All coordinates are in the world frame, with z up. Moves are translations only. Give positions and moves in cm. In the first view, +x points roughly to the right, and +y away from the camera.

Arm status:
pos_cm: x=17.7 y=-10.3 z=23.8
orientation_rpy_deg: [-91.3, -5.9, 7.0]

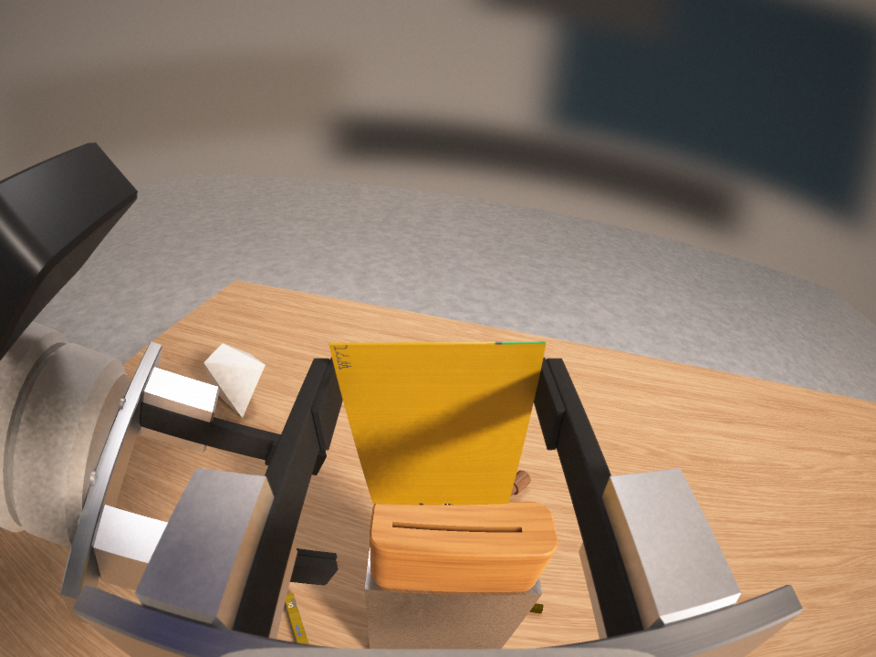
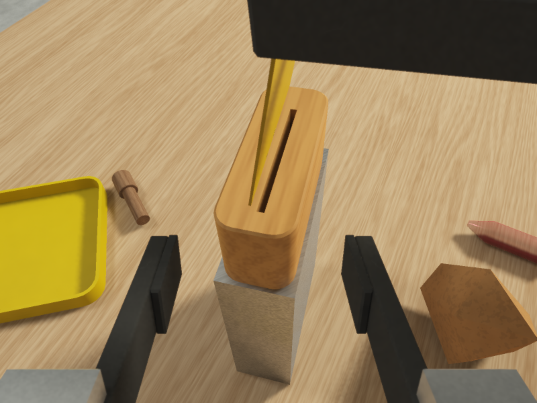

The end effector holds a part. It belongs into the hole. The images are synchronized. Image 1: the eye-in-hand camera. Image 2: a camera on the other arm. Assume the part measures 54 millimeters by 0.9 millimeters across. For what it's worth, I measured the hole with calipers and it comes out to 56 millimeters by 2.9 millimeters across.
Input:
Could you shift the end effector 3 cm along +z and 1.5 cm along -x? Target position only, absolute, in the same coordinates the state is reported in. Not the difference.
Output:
x=16.2 y=-10.3 z=26.8
